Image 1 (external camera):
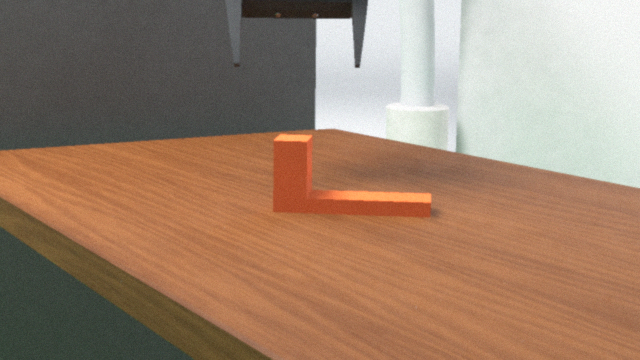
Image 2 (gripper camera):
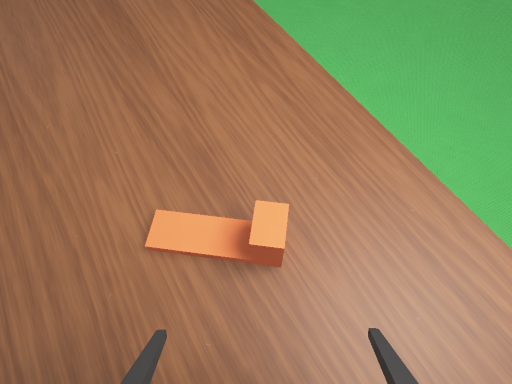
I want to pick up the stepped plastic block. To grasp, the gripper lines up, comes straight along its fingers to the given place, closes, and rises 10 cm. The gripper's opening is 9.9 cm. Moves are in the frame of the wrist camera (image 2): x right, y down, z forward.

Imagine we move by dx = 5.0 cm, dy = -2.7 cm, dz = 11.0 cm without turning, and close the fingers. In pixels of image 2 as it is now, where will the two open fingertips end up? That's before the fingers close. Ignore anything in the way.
(262, 242) and (380, 241)

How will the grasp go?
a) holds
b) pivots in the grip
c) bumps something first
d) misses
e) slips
c
